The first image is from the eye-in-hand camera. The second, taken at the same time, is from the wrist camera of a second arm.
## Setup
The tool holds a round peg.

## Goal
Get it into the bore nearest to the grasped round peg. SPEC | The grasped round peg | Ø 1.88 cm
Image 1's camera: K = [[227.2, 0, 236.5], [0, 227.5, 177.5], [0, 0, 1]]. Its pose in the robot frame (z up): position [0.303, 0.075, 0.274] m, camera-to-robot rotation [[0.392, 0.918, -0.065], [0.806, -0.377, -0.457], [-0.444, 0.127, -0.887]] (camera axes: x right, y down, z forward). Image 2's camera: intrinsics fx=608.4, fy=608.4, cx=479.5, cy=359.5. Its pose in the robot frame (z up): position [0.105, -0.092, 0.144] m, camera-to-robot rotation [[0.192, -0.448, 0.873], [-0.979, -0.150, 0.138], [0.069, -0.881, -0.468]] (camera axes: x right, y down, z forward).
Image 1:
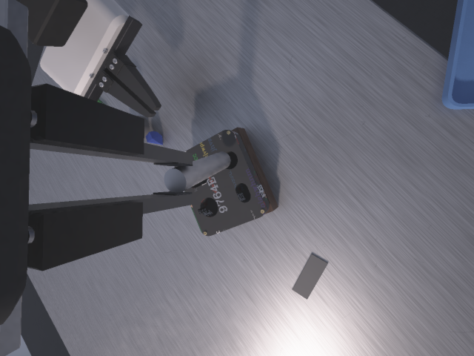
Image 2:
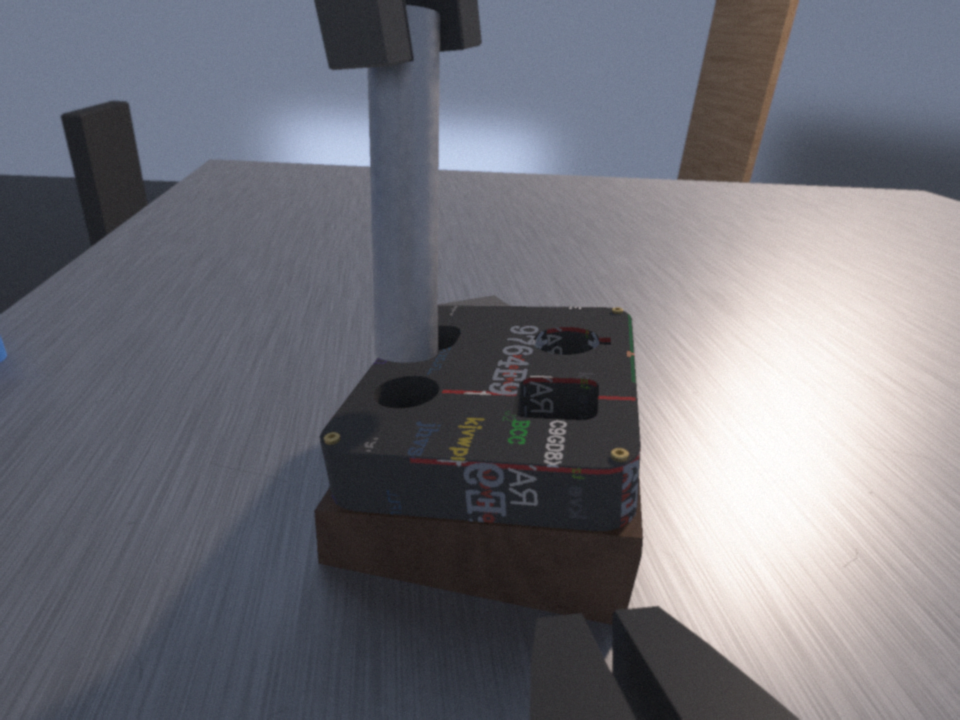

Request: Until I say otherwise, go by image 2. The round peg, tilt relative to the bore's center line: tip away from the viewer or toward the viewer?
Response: toward
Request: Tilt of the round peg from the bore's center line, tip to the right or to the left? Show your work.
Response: Tip at [406, 352]
50 mm back along its center line: [404, 180]
If it were straight, that would be at [383, 183]
The difference has a component of 21.7 px to the right
At about 3.7 px/mm, that's 21.7 / 3.7 = 5.9 mm
Its rear end leans asin(5.9 / 50) = 7° that way, so its tip points to the left
Answer: left
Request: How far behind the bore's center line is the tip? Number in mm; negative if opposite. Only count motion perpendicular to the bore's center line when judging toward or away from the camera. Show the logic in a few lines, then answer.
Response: Image 2: tip at [406, 352], bore at [406, 391]
Image 1: tip at [222, 160], bore at [229, 160]
Let g be the gap along the axis, d the offset away from image 2's camera, and s the offset to the right in image 2
s ≈ 1.5 mm
In image 2 it looks 11.7 mm out along the axis: 0.88 g + 0.48 d = 11.7
In image 1 it looks 7.2 mm out along the axis: 0.36 g - 0.66 d + 0.66 s = 7.2
Solving: g = 14.2 mm, d = -1.7 mm
Answer: -1.7
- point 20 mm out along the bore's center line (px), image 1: [222, 160]
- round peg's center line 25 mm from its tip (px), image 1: [212, 164]
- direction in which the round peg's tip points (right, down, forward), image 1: [0.32, -0.24, 0.92]
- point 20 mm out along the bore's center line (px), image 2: [398, 333]
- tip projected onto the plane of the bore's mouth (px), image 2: [411, 393]
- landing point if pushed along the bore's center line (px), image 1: [227, 160]
